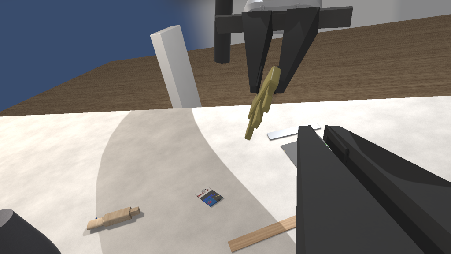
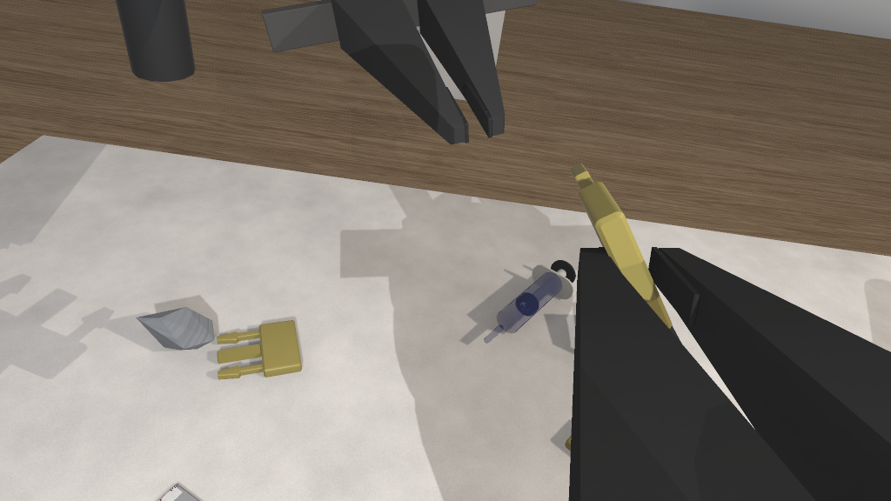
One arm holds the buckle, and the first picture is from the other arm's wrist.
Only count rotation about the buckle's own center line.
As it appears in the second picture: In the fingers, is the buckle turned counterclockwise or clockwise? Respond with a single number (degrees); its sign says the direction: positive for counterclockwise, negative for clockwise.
29
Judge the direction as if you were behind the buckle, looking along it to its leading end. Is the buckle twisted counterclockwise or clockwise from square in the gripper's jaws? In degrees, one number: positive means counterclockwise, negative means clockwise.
29
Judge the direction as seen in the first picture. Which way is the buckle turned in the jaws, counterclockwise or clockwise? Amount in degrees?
29° clockwise
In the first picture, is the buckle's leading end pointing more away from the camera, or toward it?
toward
